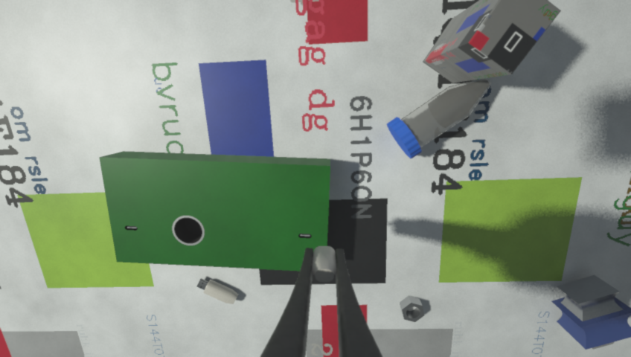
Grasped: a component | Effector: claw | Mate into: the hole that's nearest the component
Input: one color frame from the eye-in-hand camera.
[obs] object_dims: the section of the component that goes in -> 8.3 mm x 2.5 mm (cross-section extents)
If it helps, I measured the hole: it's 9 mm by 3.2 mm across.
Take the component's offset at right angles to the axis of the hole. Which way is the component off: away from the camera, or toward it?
toward
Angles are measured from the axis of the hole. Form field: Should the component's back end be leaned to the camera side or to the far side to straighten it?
The back end should be leaned 6.3° to the far side.
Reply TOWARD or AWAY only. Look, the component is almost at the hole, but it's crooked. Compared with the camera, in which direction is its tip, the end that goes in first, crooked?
AWAY
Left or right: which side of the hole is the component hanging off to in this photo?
right
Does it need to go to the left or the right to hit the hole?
left
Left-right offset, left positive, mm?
-12.5 mm
